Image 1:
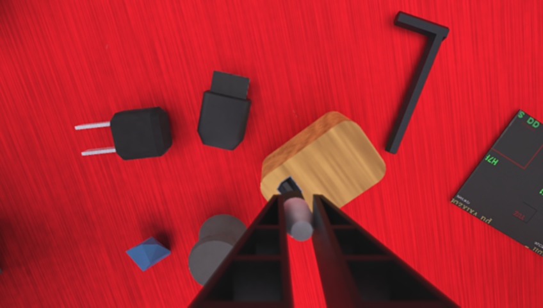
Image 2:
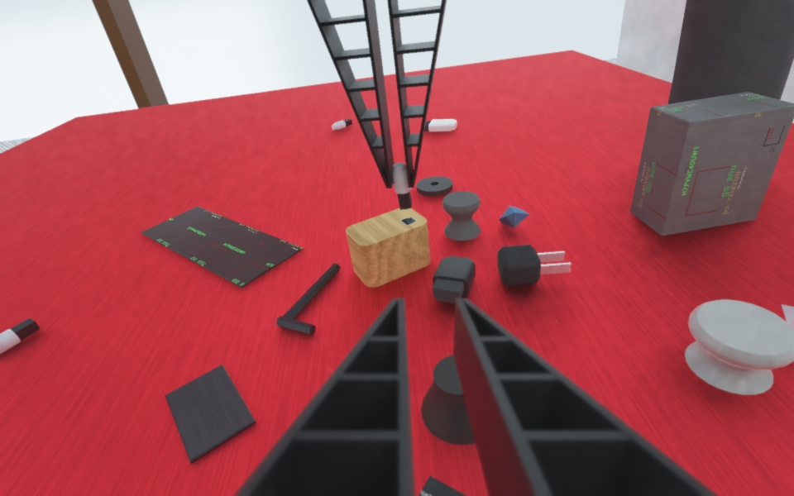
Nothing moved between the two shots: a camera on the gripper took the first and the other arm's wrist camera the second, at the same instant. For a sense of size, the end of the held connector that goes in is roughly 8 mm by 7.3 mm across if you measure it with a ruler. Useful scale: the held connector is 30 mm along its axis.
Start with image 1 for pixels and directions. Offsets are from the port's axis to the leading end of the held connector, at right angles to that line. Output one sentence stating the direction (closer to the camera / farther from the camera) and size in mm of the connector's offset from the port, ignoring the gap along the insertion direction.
The connector is 1 mm farther from the camera.
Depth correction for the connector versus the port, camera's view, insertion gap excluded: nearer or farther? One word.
nearer
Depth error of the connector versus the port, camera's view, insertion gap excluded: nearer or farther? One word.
farther
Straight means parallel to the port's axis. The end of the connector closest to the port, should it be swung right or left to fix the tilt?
It should be swung right.
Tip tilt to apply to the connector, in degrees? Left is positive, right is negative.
-3°
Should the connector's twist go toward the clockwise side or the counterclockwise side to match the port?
counterclockwise
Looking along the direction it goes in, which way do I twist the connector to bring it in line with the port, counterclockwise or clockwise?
Twist it 37° counterclockwise.
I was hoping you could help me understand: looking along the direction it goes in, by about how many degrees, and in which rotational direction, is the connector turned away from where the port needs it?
37° clockwise
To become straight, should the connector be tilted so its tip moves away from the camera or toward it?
It should be tilted so its tip moves toward the camera.
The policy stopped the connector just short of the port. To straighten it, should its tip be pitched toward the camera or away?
Its tip should be pitched toward the camera.
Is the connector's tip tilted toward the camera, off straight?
No.
